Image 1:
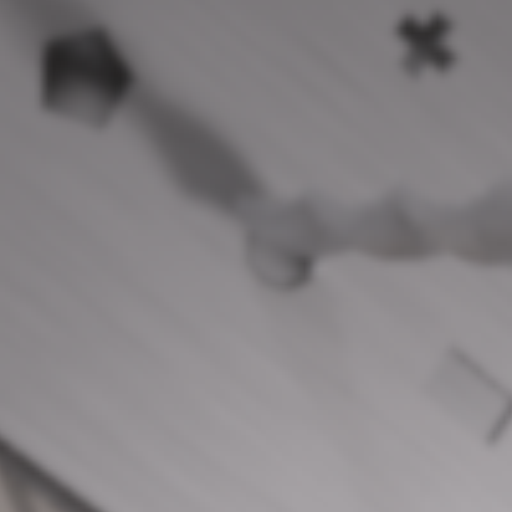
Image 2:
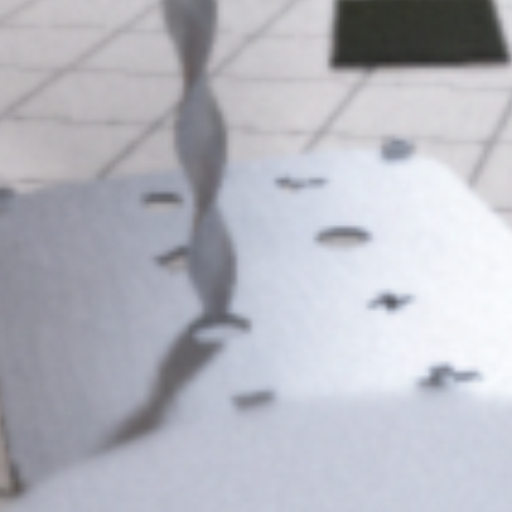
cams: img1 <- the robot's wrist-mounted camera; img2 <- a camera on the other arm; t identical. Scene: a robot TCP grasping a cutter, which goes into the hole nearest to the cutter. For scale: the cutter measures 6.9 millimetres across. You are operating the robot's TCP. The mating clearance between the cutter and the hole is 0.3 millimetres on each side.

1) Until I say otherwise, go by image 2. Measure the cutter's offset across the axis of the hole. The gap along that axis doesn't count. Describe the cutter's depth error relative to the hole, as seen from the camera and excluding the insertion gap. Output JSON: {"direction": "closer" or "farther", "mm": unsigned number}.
{"direction": "farther", "mm": 3.7}

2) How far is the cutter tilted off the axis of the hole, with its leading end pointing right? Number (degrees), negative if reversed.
0

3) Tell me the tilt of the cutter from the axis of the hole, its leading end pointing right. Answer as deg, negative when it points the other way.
0
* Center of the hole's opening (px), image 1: [286, 243]
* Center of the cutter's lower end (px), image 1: [263, 218]
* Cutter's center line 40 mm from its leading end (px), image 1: [466, 221]
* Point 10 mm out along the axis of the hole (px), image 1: [331, 244]
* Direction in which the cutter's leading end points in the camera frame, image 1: [-0.49, -0.01, 0.87]
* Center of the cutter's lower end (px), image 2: [214, 308]
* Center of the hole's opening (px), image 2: [219, 327]
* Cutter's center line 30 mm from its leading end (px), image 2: [196, 96]
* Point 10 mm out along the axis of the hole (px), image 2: [214, 258]
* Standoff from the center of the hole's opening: 1.1 mm
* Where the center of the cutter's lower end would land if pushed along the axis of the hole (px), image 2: [215, 316]
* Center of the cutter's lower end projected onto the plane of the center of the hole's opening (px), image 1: [258, 218]
